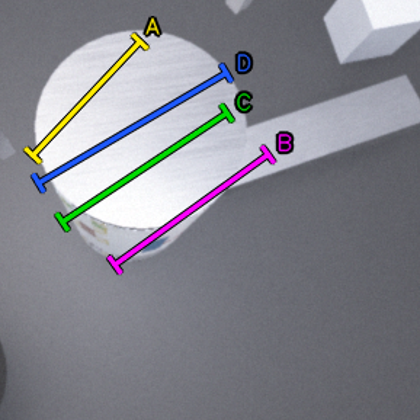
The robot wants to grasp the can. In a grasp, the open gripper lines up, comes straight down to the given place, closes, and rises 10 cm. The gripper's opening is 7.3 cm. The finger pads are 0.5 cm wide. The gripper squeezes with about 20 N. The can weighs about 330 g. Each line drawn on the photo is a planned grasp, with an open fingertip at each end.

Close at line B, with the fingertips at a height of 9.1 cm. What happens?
A finger catches its edge, and pushes it aside.
